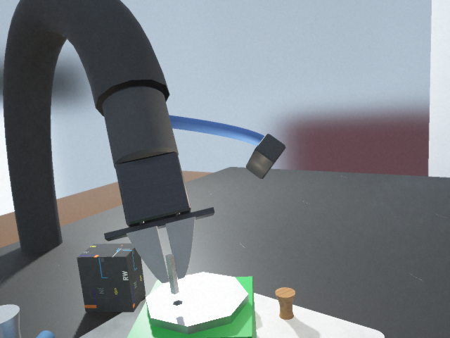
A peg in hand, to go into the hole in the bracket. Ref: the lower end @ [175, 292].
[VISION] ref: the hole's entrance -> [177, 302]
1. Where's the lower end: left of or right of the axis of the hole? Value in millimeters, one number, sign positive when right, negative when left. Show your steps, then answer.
Lower end at [175, 292], hole at [177, 302]
Gap along the axis ≈ 13.2 mm
Pushed straight in, it lands at [176, 304]
Its miss has a component of 1.4 px left
Scale that way ≈ 1.06 px/mm
Offset = 1.4 / 1.06 = 1.3 mm
Final answer: -1.3

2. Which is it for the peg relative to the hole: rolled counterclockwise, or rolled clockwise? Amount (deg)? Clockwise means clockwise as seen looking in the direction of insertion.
Can't tell exactly from this view: somewhere between 26 deg clockwise and 24 deg counterclockwise. I'd look again from closer, or from another side.

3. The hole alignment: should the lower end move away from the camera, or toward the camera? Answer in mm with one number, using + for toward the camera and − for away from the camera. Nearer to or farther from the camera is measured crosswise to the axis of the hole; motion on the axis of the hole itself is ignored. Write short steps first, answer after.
Lower end at [175, 292], hole at [177, 302]
Gap along the axis ≈ 13.2 mm
Pushed straight in, it lands at [176, 304]
Its miss has a component of 1.8 px toward the camera
Scale that way ≈ 0.53 px/mm
Offset = 1.8 / 0.53 = 3.4 mm
Final answer: -3.4

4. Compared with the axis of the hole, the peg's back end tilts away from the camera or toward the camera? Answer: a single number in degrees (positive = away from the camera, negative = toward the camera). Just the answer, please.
0

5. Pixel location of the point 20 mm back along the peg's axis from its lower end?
[172, 272]

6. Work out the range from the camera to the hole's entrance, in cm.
39.9 cm

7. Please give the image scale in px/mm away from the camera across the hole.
0.5

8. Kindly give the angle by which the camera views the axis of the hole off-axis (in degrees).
61 deg

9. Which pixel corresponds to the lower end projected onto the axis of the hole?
[176, 290]
